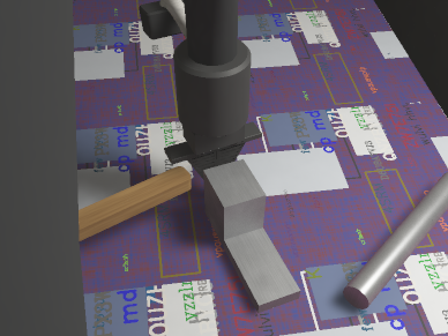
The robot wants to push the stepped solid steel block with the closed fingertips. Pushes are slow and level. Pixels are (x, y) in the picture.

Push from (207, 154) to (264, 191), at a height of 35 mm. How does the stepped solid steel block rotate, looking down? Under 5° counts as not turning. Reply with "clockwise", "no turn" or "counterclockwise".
clockwise
